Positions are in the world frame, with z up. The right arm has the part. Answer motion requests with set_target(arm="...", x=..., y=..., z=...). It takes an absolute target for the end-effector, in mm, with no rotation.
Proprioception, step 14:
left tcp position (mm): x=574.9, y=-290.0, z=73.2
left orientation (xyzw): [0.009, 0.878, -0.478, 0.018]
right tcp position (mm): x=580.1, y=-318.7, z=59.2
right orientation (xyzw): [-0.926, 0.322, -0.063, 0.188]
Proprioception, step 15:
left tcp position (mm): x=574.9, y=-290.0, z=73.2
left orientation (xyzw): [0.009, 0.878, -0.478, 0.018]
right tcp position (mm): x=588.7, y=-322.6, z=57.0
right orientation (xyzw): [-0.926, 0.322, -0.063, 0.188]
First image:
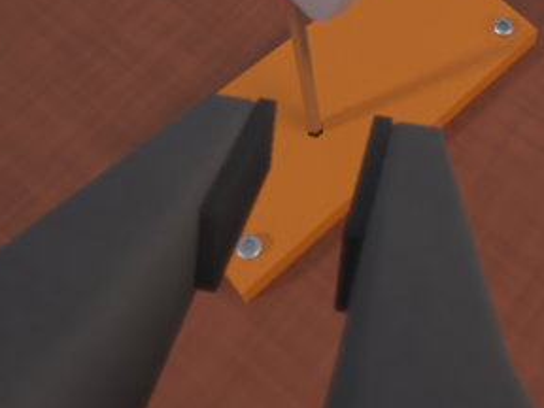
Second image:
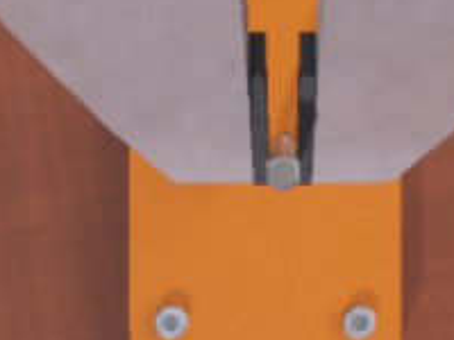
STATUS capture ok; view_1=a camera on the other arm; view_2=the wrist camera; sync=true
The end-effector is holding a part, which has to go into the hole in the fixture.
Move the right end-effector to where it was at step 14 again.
set_target(arm="right", x=580.1, y=-318.7, z=59.2)

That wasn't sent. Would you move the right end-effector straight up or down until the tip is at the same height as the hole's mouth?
set_target(arm="right", x=588.7, y=-322.6, z=55.7)
